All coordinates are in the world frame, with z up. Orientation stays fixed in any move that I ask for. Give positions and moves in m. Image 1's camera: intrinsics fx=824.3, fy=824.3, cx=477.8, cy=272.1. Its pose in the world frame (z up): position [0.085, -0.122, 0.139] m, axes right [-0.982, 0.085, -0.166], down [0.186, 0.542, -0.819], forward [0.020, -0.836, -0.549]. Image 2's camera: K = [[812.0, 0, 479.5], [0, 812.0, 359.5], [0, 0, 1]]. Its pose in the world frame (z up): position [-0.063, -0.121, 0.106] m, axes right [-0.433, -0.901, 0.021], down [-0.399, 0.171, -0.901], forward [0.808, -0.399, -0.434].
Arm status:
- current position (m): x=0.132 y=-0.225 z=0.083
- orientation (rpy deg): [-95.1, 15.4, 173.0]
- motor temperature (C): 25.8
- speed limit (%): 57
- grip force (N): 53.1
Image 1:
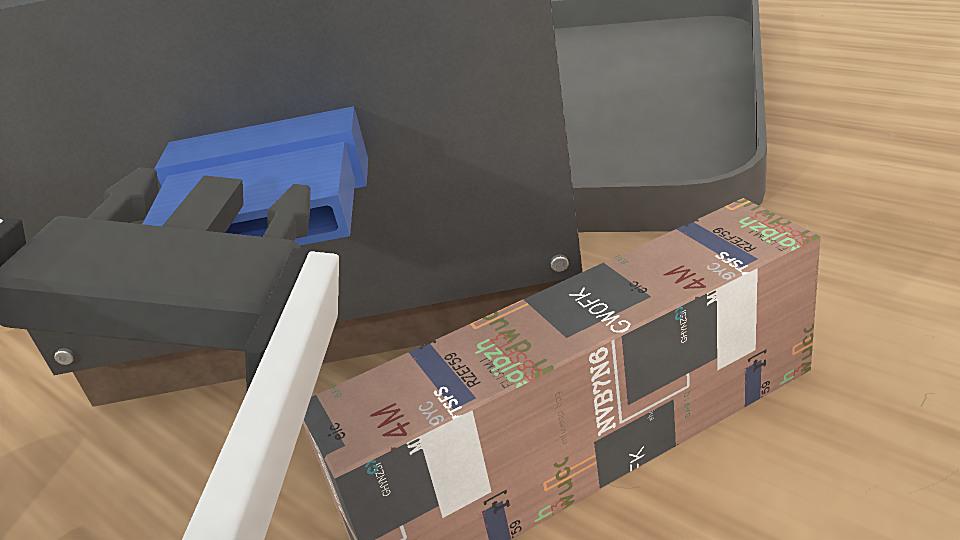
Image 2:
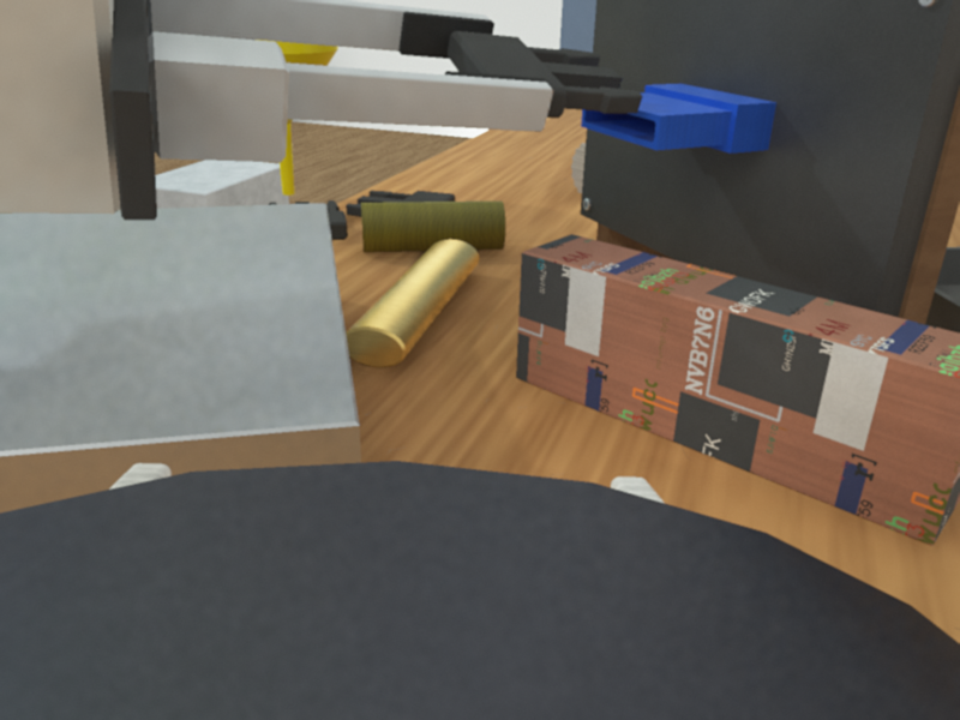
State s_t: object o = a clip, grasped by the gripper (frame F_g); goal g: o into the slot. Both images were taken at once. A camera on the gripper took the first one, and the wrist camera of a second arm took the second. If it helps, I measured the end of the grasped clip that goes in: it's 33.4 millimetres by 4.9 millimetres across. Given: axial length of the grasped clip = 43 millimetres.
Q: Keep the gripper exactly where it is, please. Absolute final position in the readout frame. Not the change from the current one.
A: x=0.132 y=-0.225 z=0.083
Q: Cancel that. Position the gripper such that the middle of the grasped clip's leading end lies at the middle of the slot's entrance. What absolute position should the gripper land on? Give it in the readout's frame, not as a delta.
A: x=0.132 y=-0.227 z=0.072
